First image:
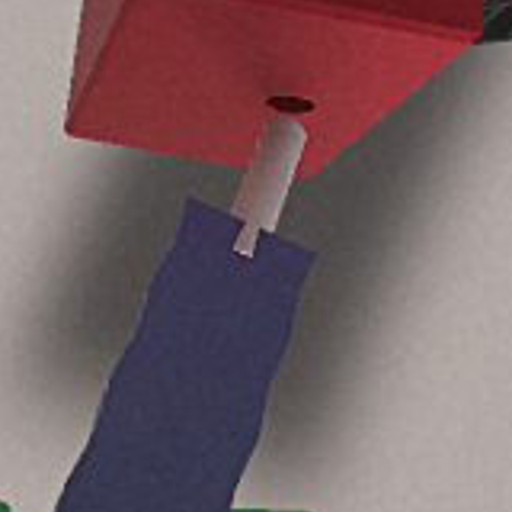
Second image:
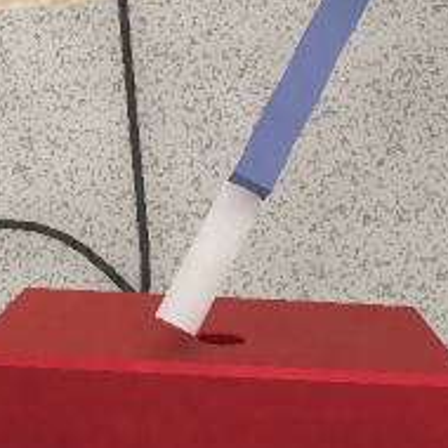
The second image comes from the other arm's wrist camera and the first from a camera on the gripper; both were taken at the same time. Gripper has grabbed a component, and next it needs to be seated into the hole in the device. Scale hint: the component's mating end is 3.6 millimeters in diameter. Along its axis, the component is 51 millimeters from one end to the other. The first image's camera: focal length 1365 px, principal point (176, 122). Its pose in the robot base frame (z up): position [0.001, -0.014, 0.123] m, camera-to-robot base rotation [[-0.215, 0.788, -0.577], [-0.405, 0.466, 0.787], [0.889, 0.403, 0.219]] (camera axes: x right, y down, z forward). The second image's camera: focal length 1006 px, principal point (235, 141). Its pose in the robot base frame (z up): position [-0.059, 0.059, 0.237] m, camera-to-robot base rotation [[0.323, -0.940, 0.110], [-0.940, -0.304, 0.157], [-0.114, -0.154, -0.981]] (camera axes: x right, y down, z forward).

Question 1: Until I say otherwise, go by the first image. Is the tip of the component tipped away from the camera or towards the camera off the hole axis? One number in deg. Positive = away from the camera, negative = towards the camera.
29

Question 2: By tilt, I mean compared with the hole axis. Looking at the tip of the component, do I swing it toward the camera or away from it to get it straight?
Toward

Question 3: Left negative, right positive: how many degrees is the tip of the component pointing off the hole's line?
10°

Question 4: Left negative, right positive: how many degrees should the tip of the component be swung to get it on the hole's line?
-10°

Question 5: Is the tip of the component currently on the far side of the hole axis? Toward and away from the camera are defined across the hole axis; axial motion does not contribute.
yes
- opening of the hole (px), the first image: (289, 105)
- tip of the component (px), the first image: (285, 132)
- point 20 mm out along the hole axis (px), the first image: (266, 354)
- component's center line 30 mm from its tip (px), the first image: (176, 424)
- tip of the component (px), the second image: (174, 326)
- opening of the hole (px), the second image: (221, 338)
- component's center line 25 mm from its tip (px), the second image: (310, 64)
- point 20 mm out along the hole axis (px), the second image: (234, 92)
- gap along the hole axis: 1 mm
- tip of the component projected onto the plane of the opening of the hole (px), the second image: (174, 338)
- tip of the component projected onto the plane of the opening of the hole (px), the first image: (286, 120)
